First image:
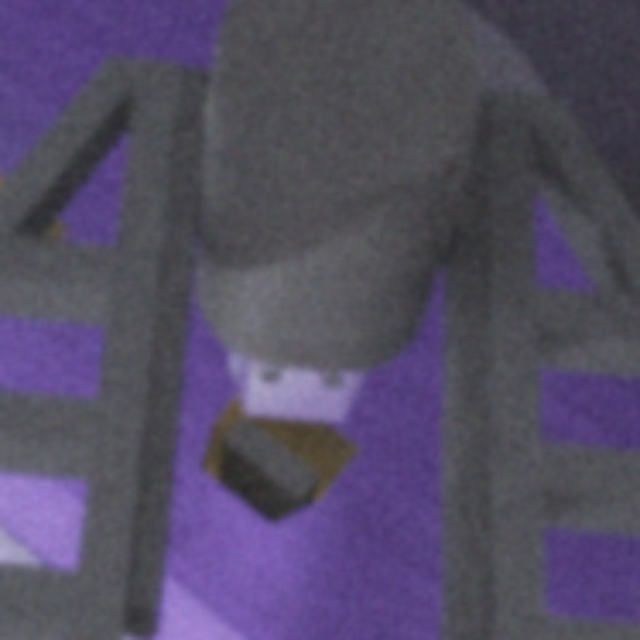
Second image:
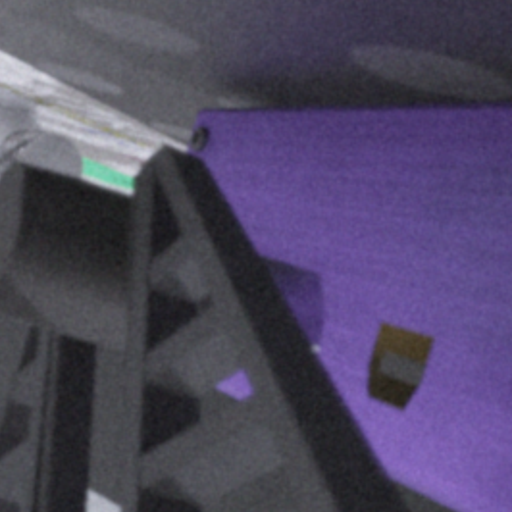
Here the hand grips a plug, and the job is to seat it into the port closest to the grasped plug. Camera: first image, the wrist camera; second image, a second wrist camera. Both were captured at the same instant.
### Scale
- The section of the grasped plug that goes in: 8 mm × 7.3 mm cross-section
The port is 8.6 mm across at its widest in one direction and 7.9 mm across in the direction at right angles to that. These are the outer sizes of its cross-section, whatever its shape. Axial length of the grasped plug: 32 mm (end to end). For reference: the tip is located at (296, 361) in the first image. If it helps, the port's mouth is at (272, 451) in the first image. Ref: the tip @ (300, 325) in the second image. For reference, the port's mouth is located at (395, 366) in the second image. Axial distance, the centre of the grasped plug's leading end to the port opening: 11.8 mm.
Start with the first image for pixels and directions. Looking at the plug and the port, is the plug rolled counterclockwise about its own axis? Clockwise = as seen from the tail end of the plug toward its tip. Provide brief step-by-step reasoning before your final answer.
Across its tip, its midline runs from (230, 355) to (364, 367)
Matched to the port, that would run from (244, 322) to (351, 401)
So it's rolled about 34° counterclockwise
So: yes

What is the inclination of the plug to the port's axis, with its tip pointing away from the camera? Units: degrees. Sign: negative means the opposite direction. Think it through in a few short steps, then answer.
If it were straight, the plug would be seen about 25° from end-on
It's seen about 25° from end-on
Its tail end leans 25 - 25 = 0°
So: 0

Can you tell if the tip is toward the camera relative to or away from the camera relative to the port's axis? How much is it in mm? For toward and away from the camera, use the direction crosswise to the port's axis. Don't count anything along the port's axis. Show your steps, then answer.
The first image: tip at (296, 361), port at (272, 451)
The second image: tip at (300, 325), port at (395, 366)
Let g be the gap along the axis, d the offset away from the first image's camera, and s the offset to the right in the first image
s ≈ 0.4 mm
In the first image it looks 5.4 mm out along the axis: 0.39 g + 0.92 d = 5.4
In the second image it looks 9.3 mm out along the axis: 0.78 g + 0.27 d - 0.56 s = 9.3
Solving: g = 11.9 mm, d = 0.8 mm
So: 0.8 mm away

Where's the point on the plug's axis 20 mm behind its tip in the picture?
(325, 196)

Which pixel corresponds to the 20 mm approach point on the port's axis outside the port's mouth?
(298, 312)

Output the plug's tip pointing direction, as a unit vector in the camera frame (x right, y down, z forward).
[-0.03, 0.57, 0.82]

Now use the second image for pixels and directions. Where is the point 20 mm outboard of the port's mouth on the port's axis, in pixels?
(225, 312)

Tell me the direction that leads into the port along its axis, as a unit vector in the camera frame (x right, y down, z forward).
[0.90, 0.31, 0.31]

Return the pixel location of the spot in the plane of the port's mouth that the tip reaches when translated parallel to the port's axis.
(398, 356)

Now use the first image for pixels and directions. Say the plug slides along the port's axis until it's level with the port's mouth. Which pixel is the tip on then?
(281, 439)

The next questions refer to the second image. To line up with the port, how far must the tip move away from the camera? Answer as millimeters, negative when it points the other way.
0.0
